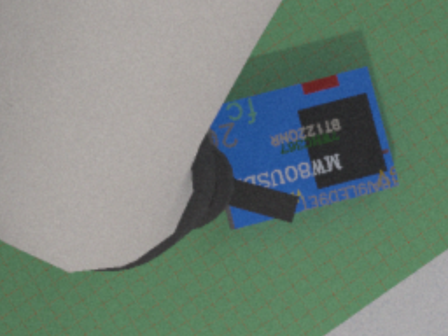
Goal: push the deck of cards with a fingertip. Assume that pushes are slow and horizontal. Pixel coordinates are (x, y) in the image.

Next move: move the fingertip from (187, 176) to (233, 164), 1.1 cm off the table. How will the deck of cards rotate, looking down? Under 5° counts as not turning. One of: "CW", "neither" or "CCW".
neither
